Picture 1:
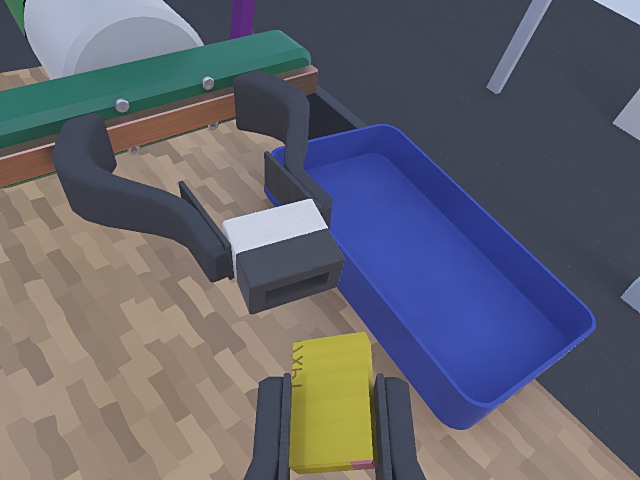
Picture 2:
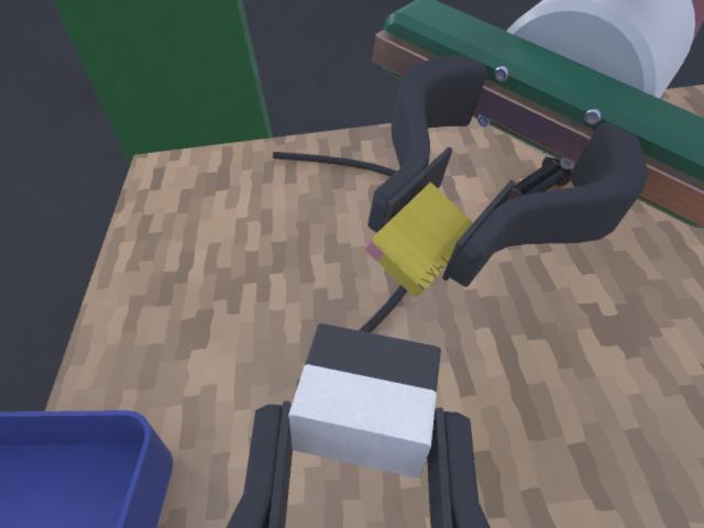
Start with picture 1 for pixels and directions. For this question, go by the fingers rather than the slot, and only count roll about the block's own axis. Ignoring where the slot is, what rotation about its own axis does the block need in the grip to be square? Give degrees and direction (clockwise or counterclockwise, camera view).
18.4° clockwise
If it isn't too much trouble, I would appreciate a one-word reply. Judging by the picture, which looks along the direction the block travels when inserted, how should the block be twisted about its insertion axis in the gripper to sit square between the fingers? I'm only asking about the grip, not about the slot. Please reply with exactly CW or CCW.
CW
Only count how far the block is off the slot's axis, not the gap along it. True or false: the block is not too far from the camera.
True
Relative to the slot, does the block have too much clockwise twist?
No.
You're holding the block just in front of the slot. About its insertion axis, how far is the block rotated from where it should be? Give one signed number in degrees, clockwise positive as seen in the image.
-24.1°
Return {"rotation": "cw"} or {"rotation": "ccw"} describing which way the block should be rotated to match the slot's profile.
{"rotation": "cw"}
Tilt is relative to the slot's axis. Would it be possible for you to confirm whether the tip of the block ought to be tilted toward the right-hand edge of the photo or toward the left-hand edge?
It ought to be tilted toward the left-hand edge.
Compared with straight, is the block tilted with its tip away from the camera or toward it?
It's tilted with its tip away from the camera.
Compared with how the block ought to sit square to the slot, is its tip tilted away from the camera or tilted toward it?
Away from the camera
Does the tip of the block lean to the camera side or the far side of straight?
It leans to the far side, by 9.1°.
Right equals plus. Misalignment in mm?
2.2 mm
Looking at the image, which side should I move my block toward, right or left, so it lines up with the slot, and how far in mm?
Left, 2.2 mm
